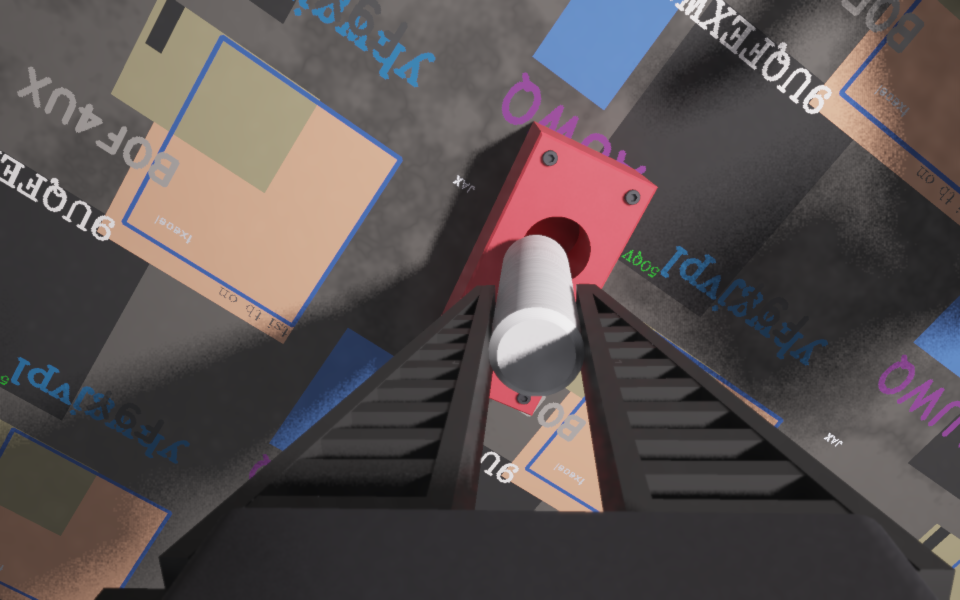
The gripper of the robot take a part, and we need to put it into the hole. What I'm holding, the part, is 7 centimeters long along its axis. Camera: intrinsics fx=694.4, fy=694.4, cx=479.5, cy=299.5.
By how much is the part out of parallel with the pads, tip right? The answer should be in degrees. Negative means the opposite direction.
0
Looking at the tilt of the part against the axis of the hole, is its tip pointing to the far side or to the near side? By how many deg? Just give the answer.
Far side, 3 degrees
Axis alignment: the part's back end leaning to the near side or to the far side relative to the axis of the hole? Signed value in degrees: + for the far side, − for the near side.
-3
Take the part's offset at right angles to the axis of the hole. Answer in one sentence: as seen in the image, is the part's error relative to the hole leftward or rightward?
Its error is leftward.
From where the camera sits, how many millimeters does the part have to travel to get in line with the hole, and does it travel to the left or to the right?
7.0 mm, to the right
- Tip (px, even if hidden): x=535, y=265
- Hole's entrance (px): x=555, y=250
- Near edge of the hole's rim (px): x=546, y=217
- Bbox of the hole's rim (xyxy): [520, 216, 590, 284]
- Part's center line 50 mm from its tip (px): x=536, y=323
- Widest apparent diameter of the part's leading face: 53 px
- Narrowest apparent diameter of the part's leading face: 51 px
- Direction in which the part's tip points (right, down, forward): [0.07, -0.30, 0.95]
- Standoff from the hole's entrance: 6.6 mm
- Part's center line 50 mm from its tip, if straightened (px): x=550, y=330
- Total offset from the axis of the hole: 7.0 mm
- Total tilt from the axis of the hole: 4 degrees
